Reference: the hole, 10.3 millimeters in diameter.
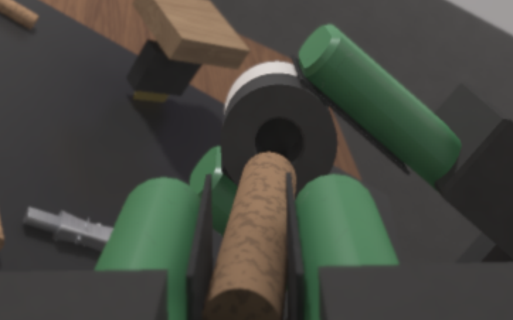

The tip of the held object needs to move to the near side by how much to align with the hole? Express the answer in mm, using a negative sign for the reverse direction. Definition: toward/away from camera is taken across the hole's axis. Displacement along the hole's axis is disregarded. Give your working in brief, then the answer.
Tip at (268, 179), hole at (278, 143)
Gap along the axis ≈ 22.6 mm
Pushed straight in, it lands at (267, 141)
Its miss has a component of 2.1 px to the near side
Scale that way ≈ 4.7 px/mm
Offset = 2.1 / 4.7 = 0.4 mm
=> -0.4
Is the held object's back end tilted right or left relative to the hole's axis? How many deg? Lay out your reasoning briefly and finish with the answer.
Tip at (268, 179)
30 mm back along its center line: (254, 253)
If it were straight, that would be at (272, 253)
The difference has a component of 17.1 px left
At about 6.93 px/mm, that's 17.1 / 6.93 = 2.5 mm
Its back end leans asin(2.5 / 30) = 5° that way, so its tip points right
=> 5° left
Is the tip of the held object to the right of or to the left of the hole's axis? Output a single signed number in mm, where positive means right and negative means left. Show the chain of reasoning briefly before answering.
Tip at (268, 179), hole at (278, 143)
Gap along the axis ≈ 22.6 mm
Pushed straight in, it lands at (267, 141)
Its miss has a component of 11.4 px left
Scale that way ≈ 4.7 px/mm
Offset = 11.4 / 4.7 = 2.4 mm
=> -2.4
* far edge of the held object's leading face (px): (270, 206)
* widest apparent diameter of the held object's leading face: 55 px
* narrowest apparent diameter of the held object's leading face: 53 px
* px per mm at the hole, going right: 4.7
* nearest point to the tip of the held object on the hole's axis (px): (282, 181)
